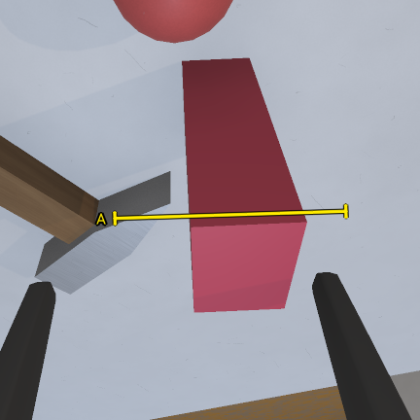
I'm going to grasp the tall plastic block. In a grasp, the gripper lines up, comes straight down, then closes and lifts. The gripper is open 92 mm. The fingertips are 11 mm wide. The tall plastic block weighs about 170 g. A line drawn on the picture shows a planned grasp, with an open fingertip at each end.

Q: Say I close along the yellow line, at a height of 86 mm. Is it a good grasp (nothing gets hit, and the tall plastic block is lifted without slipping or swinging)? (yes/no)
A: yes
